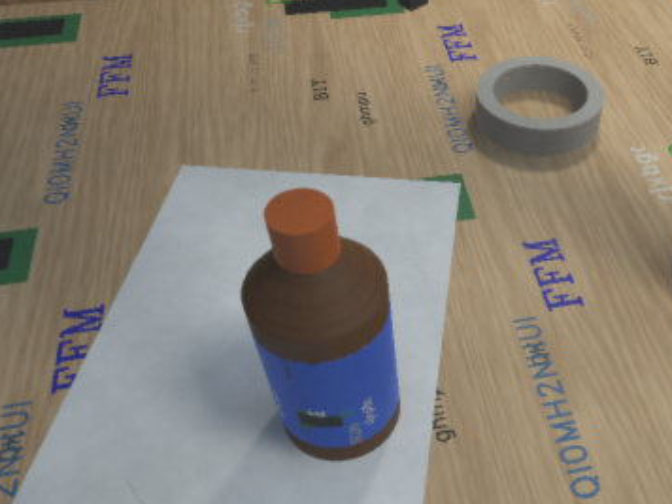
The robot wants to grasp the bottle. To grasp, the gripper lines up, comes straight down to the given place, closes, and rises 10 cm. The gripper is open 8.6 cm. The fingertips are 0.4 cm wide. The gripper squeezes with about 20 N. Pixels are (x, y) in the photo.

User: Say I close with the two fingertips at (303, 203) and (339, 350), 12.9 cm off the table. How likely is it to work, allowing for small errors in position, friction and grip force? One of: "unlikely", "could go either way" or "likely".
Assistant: likely
